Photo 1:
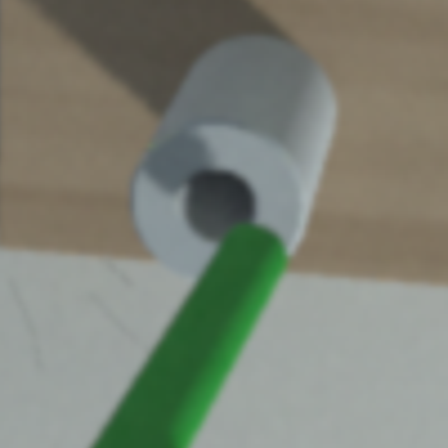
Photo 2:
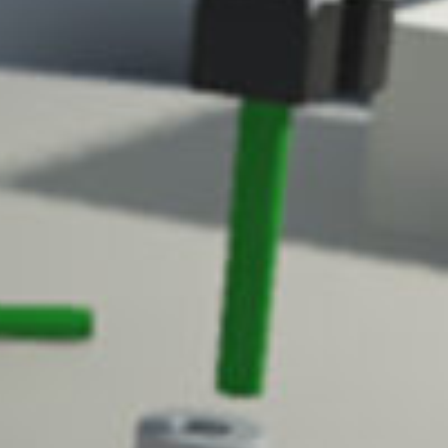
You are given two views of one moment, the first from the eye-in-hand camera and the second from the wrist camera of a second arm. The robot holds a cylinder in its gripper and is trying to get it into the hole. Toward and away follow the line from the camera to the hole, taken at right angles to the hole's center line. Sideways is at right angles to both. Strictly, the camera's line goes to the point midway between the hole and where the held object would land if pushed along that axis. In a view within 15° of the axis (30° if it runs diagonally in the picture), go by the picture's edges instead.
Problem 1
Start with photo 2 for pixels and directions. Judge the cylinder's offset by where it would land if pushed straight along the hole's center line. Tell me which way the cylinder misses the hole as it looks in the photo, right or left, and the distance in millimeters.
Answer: Right, 3.5 millimeters
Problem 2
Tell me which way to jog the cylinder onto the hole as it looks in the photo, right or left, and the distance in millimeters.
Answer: Left, 3.5 millimeters
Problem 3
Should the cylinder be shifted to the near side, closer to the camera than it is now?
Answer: Yes
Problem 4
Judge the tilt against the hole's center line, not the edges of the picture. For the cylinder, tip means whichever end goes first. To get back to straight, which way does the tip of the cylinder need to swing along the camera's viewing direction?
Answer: Toward the camera
